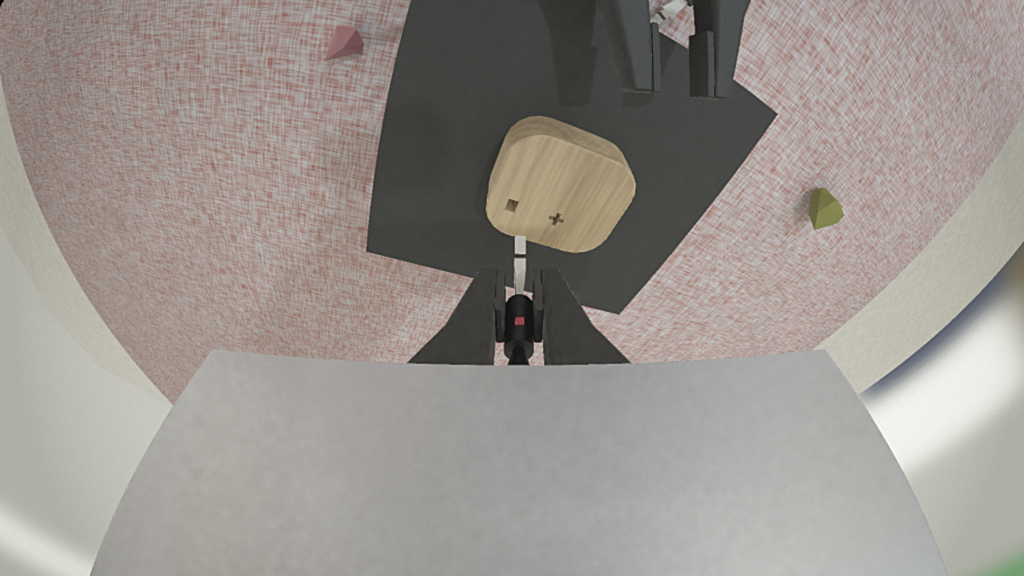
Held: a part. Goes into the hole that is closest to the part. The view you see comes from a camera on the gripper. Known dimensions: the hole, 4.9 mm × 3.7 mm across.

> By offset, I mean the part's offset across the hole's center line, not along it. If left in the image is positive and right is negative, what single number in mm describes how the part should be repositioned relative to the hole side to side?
+3 mm
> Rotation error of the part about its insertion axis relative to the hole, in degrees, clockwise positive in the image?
-19
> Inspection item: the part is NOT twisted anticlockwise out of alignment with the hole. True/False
False
